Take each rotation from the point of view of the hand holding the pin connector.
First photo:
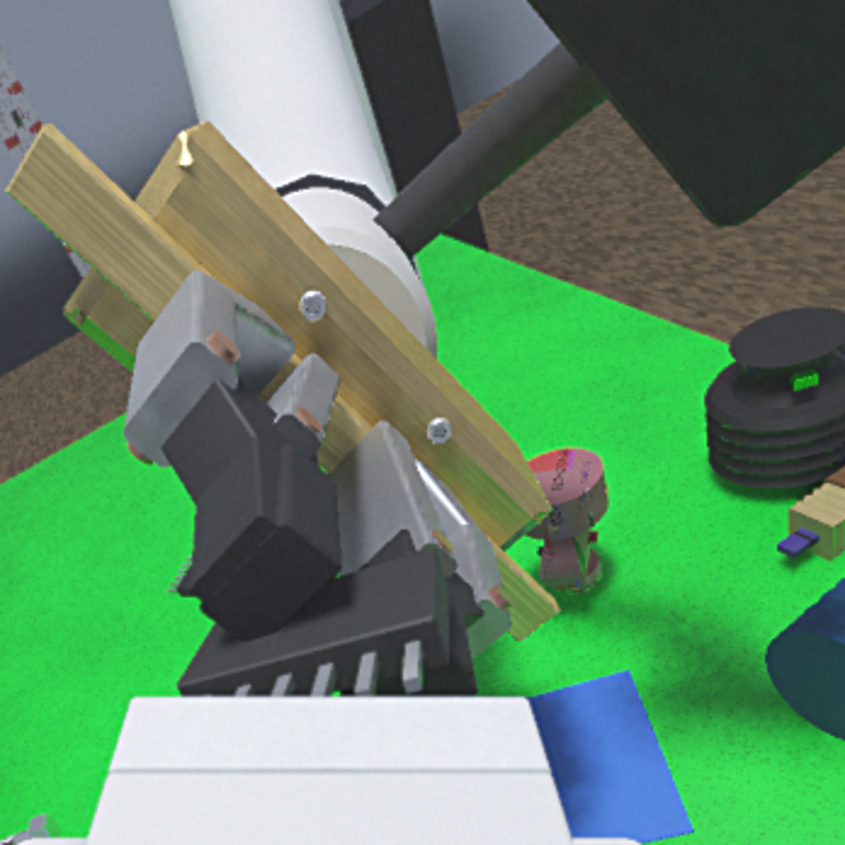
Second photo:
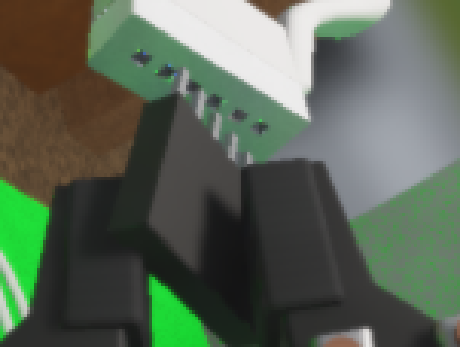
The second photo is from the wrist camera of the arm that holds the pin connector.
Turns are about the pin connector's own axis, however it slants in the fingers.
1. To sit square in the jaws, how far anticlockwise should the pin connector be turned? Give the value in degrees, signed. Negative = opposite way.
-27.6
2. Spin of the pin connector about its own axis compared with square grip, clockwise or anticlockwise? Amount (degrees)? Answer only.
anticlockwise, 27.6°
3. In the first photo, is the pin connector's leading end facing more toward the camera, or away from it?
toward
